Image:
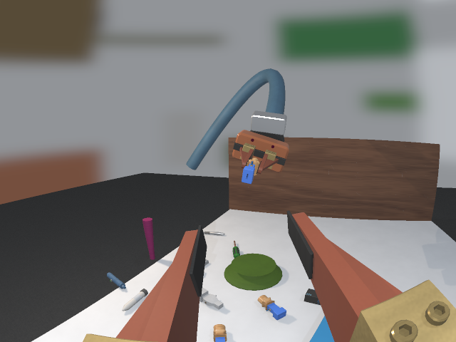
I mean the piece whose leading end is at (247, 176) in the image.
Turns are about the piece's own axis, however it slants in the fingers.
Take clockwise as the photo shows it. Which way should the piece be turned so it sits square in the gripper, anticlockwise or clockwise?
clockwise
